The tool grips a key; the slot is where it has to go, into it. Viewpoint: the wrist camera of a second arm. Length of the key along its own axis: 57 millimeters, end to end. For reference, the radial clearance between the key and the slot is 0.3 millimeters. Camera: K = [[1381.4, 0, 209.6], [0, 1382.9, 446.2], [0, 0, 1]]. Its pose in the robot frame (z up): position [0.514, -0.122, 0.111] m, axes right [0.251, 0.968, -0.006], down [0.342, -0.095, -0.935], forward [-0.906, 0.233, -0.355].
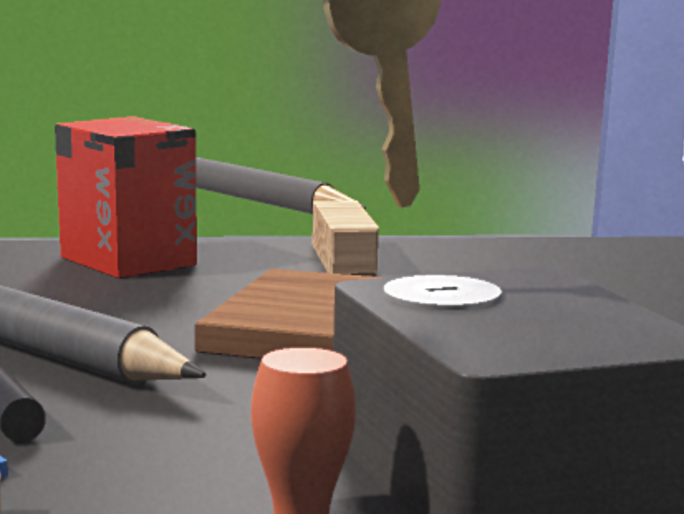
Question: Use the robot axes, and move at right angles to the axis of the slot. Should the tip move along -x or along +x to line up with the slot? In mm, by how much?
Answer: +x, 5 mm
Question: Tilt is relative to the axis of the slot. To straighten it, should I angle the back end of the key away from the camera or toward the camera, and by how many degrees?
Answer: Away from the camera, 4 degrees
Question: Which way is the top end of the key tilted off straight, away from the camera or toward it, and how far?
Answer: Toward the camera, 4 degrees
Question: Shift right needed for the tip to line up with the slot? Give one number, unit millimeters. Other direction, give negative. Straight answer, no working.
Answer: +9
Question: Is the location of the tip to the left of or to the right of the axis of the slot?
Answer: left
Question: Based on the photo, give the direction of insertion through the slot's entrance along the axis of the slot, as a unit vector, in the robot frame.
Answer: [0.00, 0.00, -1.00]
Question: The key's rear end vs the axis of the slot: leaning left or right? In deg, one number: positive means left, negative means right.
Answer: +8
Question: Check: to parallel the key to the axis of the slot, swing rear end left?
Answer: no
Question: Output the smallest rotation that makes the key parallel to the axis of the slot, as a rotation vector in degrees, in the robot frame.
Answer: [-9, 0, 0]
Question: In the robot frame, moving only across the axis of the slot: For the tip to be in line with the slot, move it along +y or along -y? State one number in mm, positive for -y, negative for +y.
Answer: -8
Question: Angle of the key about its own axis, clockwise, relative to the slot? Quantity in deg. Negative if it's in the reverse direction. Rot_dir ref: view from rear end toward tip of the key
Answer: -2
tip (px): (404, 206)
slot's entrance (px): (442, 289)
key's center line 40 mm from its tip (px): (384, 14)
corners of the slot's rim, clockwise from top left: (423, 288), (455, 286), (461, 289), (428, 292)
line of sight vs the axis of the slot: 76°
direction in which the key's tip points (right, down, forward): [0.15, 0.91, 0.39]
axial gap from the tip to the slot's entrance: 18 mm
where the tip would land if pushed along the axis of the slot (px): (400, 286)
